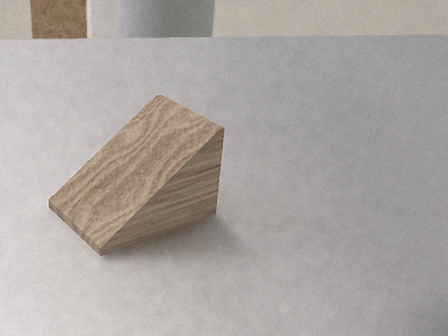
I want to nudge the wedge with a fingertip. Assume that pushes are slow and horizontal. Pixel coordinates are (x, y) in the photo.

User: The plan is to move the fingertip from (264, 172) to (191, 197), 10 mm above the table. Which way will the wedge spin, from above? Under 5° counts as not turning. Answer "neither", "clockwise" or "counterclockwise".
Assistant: clockwise
